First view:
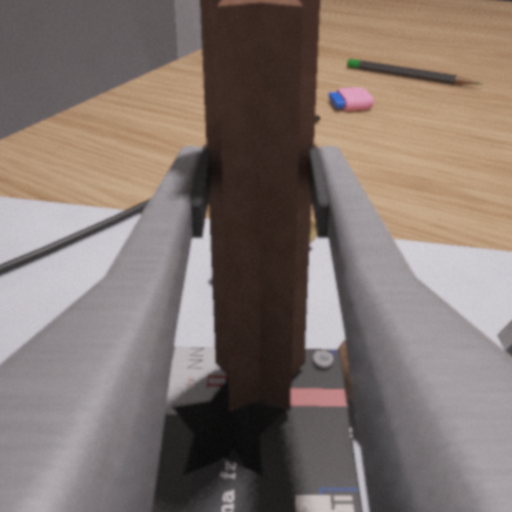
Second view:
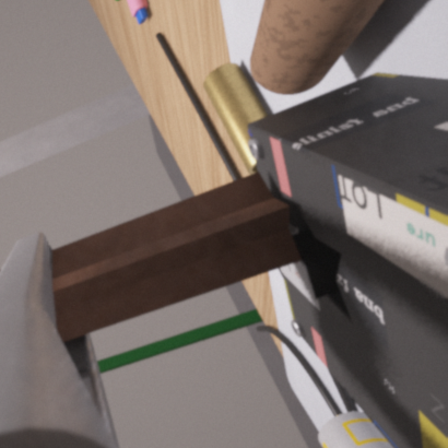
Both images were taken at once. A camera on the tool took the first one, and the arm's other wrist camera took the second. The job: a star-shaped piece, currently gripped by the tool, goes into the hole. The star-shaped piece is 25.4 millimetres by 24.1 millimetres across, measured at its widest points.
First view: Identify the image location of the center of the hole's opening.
(227, 424)
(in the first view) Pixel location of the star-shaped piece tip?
(260, 375)
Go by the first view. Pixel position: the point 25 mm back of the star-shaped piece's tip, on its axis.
(260, 304)
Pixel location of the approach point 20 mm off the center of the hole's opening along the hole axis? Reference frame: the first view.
(225, 366)
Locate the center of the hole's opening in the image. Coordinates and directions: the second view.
(314, 262)
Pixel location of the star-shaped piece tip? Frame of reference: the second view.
(275, 218)
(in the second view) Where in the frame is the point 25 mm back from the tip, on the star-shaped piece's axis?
(184, 251)
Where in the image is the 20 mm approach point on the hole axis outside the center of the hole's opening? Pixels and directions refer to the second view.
(234, 289)
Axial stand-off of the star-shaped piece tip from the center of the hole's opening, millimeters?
2.1 mm
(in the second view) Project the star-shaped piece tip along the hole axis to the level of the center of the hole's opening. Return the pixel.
(283, 215)
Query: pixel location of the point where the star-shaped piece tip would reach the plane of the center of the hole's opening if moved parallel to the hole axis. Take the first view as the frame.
(260, 381)
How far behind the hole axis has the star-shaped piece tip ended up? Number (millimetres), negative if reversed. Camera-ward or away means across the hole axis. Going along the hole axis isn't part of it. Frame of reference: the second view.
6.4
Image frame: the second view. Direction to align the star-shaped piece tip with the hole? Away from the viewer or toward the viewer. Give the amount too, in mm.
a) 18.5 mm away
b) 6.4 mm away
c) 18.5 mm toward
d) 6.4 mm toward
d
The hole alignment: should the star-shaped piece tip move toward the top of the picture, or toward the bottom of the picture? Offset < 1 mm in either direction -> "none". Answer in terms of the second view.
down
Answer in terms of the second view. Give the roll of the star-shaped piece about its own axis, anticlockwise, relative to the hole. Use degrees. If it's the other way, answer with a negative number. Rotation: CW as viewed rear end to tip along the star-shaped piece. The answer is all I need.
1
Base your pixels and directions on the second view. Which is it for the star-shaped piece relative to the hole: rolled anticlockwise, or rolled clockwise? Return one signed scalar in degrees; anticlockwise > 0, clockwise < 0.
1
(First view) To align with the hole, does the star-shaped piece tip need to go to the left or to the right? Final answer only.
left
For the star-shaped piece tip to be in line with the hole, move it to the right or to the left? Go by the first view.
left
